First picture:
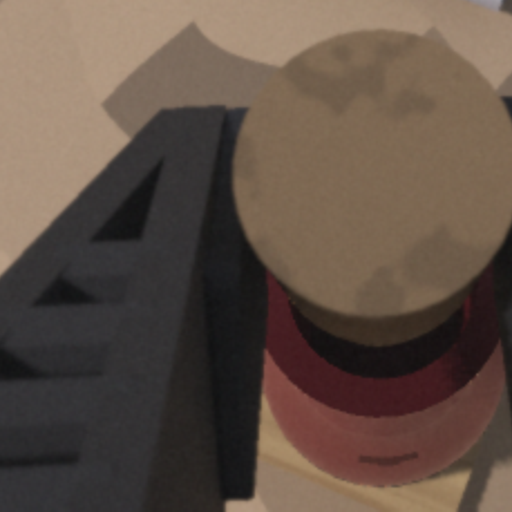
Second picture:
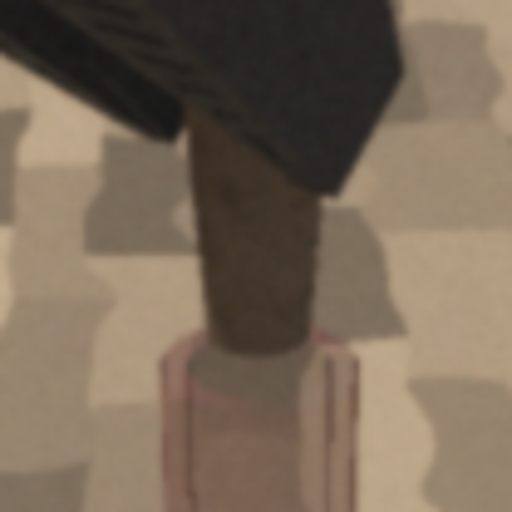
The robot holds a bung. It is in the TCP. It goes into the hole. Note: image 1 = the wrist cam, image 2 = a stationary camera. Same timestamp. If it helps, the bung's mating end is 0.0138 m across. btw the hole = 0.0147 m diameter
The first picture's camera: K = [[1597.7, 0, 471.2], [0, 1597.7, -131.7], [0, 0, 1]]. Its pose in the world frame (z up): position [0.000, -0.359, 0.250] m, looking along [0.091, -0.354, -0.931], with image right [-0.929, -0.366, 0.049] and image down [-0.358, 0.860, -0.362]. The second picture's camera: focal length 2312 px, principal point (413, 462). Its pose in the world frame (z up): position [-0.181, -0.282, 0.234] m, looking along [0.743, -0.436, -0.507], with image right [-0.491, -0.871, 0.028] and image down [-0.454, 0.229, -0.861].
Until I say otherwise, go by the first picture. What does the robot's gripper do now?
It's lined up and straight, so push it straight in.
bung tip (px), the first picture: (380, 273)
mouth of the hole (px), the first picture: (382, 279)
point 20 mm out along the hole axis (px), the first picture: (381, 241)
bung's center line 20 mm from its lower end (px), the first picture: (379, 233)
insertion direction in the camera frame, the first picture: [-0.05, 0.36, 0.93]
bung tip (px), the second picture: (258, 332)
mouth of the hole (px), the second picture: (259, 364)
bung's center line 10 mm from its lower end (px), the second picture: (258, 242)
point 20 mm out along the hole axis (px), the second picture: (258, 183)
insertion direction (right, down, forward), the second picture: [-0.03, 0.86, 0.51]
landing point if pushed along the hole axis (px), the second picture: (258, 364)
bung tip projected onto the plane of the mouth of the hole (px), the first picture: (380, 279)
